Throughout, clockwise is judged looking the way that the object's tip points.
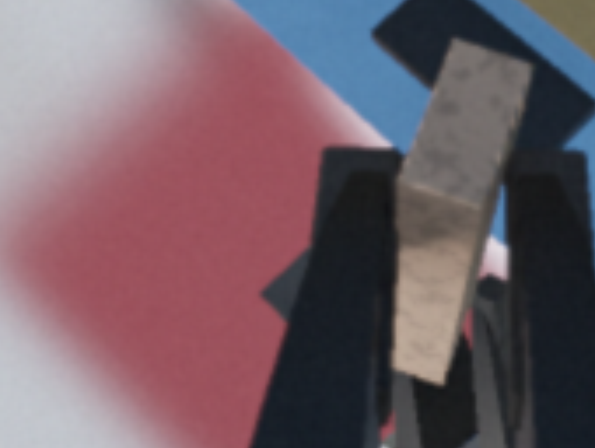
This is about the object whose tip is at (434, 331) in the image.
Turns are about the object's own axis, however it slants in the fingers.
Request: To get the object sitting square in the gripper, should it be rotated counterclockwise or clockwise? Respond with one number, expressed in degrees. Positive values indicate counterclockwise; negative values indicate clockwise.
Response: 18
